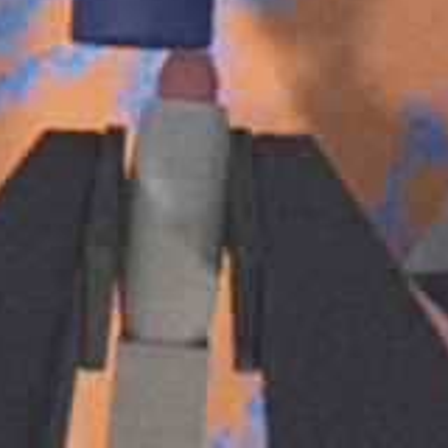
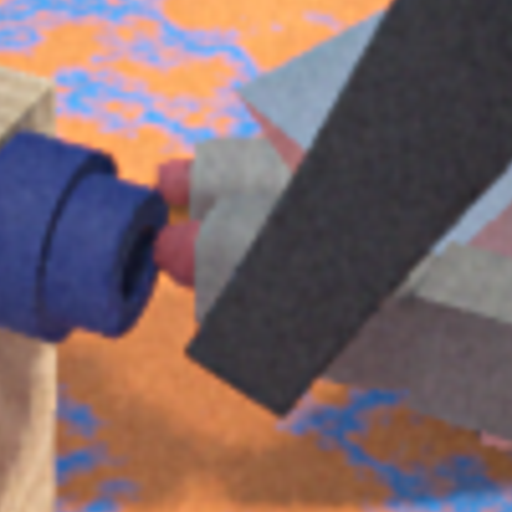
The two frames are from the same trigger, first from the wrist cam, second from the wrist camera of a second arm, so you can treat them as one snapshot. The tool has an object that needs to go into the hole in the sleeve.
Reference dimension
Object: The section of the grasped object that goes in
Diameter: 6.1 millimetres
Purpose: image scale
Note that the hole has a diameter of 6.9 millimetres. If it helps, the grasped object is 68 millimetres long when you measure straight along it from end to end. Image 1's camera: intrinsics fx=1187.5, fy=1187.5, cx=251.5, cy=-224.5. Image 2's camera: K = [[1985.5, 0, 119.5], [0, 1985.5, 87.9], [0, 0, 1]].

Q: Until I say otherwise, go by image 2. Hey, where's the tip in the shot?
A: (164, 246)
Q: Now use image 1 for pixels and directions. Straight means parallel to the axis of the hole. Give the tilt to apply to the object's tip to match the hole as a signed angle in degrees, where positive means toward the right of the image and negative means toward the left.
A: -2°
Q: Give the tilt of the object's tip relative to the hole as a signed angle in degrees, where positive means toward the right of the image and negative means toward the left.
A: +2°
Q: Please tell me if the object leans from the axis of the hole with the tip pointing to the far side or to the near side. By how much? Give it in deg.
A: 1 degree to the far side
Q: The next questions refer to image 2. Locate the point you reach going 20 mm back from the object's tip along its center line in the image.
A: (371, 307)
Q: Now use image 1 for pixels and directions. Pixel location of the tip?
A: (190, 51)
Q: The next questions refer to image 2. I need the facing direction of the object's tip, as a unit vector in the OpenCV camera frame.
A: [-0.89, -0.23, 0.40]
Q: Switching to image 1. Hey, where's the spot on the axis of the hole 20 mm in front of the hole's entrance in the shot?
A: (125, 270)
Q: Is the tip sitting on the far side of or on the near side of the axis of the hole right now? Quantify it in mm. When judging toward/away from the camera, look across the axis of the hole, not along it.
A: 1 mm to the far side
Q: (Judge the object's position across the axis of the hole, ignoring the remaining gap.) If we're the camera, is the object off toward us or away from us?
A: away from us
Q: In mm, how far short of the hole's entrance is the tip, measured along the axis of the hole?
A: 0 mm
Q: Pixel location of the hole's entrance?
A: (140, 46)
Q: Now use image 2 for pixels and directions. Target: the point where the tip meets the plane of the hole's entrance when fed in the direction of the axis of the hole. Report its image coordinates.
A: (161, 245)
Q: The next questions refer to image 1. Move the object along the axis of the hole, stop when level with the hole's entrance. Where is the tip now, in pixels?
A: (191, 49)
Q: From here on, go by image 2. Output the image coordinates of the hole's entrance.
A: (139, 264)
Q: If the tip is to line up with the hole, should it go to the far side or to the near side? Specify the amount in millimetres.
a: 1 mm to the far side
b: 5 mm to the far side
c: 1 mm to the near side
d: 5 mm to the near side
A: d
